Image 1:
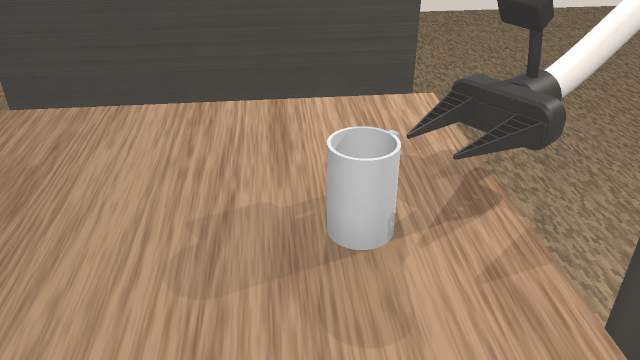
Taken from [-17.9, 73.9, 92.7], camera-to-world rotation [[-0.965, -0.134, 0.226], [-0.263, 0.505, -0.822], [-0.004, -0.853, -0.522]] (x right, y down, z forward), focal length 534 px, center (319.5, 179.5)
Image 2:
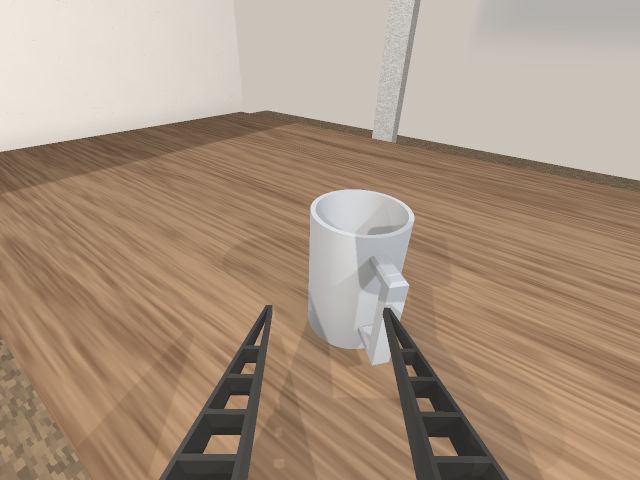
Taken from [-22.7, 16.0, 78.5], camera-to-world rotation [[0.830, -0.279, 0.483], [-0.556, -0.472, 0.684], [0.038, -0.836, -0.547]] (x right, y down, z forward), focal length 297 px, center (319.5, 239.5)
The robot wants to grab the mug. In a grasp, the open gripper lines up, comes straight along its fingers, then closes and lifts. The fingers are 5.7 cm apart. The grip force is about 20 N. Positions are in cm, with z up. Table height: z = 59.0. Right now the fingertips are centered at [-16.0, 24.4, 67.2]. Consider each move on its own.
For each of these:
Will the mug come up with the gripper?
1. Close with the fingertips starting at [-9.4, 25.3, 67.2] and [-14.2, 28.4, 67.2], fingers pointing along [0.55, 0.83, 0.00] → Yes
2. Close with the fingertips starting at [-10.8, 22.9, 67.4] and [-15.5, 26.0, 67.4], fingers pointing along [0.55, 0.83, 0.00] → Yes
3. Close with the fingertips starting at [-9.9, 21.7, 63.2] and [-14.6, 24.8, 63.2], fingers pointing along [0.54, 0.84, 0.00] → No
